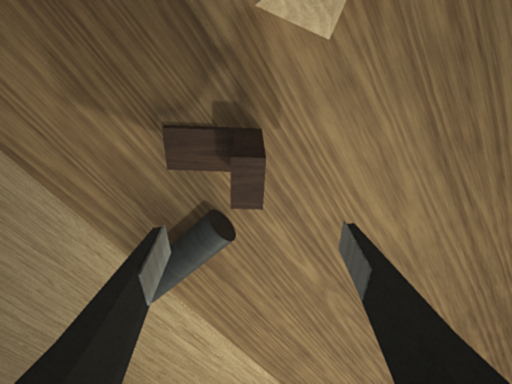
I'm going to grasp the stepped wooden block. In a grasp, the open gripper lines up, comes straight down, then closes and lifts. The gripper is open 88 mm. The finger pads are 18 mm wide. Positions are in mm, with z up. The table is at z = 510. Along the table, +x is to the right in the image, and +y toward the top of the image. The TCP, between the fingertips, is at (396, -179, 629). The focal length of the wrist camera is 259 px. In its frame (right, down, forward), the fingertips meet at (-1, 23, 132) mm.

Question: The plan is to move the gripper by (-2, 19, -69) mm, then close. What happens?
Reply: It's held firmly, and lifts cleanly.

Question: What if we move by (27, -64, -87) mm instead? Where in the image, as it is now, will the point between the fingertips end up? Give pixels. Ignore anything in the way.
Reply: (282, 233)

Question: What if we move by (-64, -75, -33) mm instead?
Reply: (169, 290)
